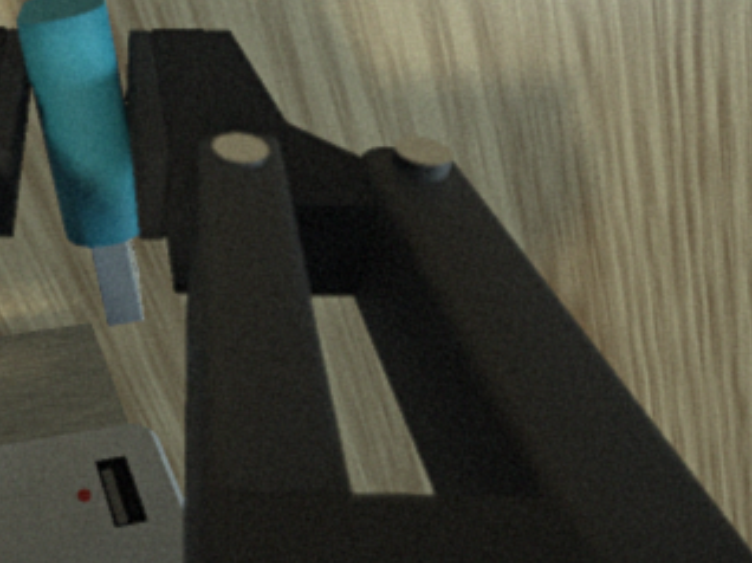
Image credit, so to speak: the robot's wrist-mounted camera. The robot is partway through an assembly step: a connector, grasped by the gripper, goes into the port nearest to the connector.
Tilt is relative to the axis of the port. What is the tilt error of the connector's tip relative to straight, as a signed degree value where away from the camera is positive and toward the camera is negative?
-2°

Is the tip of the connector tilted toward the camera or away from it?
toward

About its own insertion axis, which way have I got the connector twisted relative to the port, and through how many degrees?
Clockwise, through 12 degrees.

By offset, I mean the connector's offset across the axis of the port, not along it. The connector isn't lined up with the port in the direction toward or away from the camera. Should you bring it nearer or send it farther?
Nearer

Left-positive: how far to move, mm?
1 mm

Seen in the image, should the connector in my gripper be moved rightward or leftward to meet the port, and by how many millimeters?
Leftward, 1 mm

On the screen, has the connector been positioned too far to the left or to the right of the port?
It has been positioned too far to the right.

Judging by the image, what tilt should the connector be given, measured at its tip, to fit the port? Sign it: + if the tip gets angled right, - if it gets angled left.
-10°
